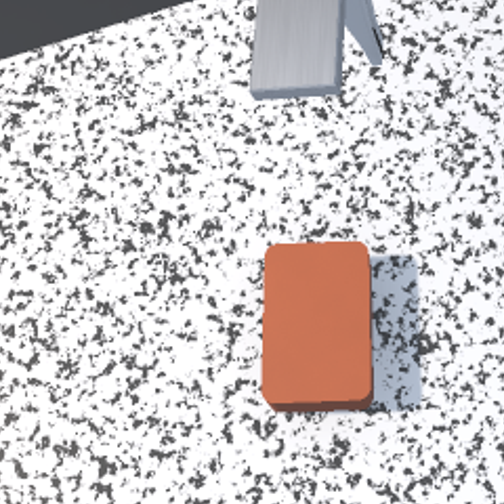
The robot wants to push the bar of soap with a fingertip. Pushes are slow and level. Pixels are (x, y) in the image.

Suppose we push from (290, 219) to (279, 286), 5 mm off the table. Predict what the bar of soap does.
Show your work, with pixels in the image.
In the image, it goes mostly down.
The center of mass is at (318, 326).
The push's line passes left of the center of mass.
Pushing down, left of the center of mass, turns it counterclockwise.
Answer: It slides, and turns counterclockwise by about 15° (seen from above).
